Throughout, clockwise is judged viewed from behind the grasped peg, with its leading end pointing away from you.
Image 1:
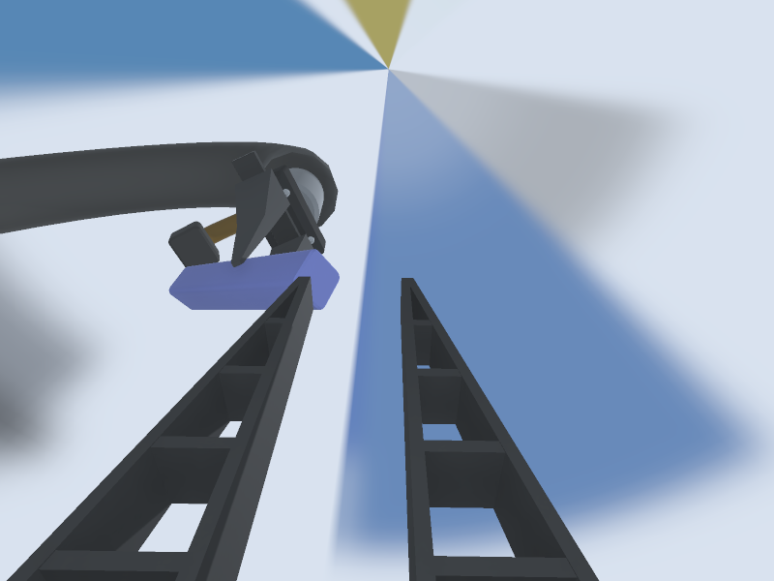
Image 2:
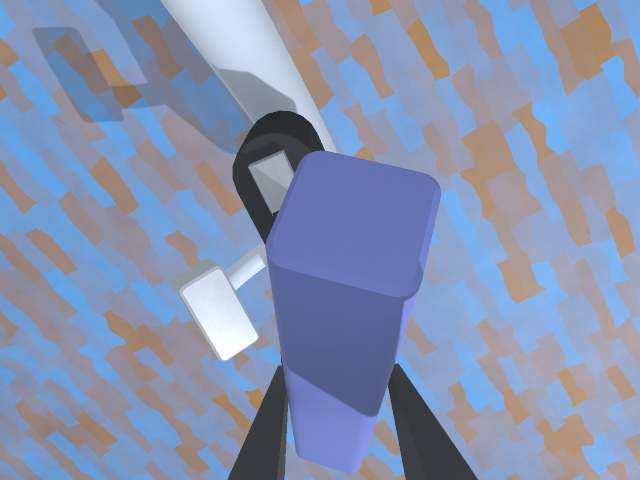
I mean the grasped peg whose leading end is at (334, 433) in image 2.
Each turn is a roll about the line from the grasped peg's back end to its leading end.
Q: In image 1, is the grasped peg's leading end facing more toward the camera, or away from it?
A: toward
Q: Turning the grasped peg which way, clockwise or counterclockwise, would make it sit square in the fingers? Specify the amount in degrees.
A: counterclockwise, 18°
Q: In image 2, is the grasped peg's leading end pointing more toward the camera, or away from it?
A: away
